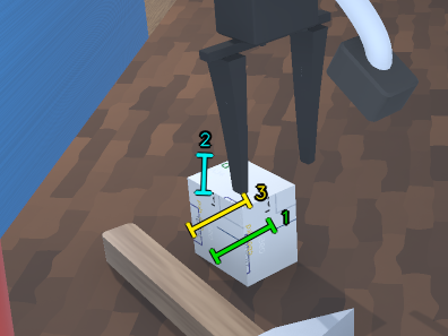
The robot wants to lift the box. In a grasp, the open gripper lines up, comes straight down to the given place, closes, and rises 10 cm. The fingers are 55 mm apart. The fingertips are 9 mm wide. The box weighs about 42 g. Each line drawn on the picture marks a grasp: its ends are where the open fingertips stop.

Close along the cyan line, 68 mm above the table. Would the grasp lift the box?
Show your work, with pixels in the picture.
Open fingertips: [204, 155] and [203, 192]
Way in: clear.
Between the pads: nothing. They close 6 mm short of it.
Answer: No.
